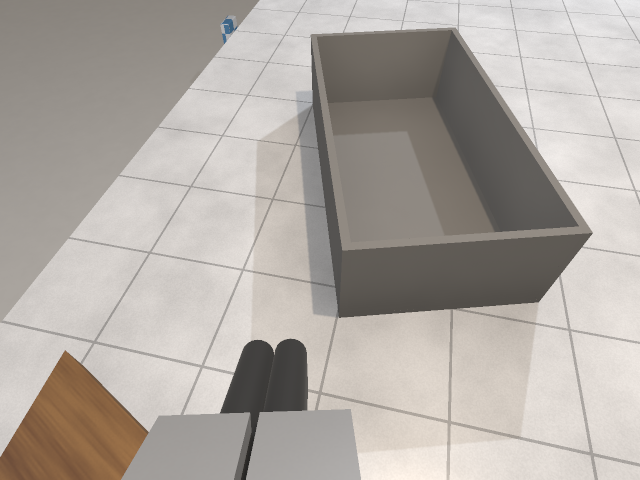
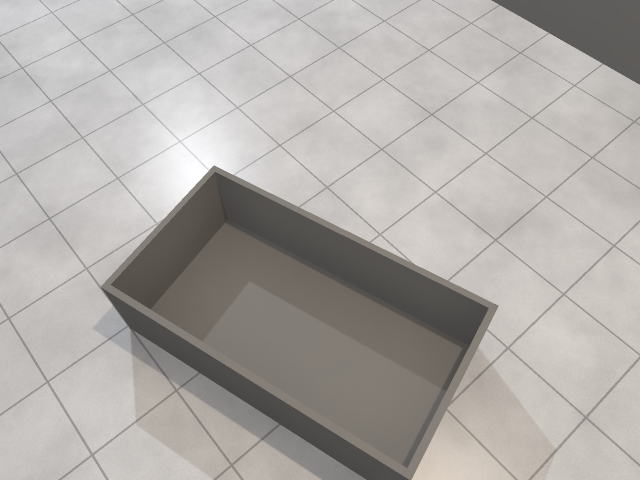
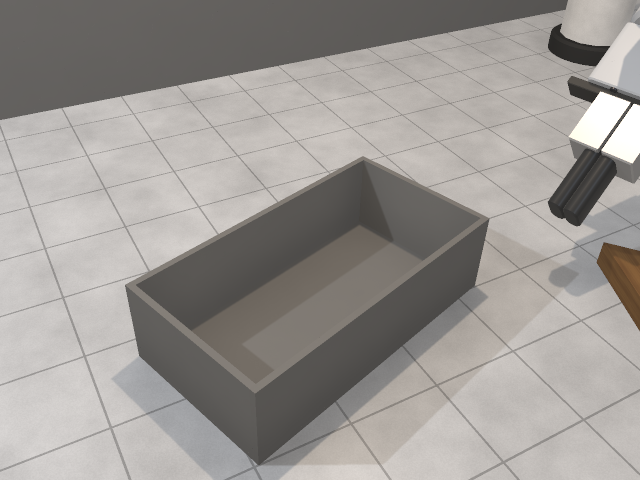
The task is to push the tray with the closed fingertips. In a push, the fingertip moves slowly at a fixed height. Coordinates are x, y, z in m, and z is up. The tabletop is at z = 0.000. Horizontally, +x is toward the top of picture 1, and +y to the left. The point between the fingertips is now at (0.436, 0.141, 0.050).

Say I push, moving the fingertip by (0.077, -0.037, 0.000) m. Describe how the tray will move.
It slides along with almost no turn.

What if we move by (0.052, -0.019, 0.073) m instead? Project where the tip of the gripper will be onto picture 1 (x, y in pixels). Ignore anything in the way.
(330, 90)

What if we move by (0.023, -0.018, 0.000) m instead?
(326, 309)

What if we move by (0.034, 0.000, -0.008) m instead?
(283, 296)
